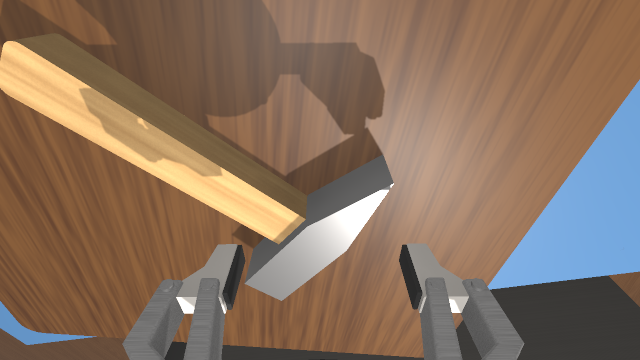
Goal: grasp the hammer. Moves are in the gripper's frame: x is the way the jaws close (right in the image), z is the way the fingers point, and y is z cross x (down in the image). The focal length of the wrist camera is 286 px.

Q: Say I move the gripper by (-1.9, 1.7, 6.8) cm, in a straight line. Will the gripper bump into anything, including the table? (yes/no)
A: yes
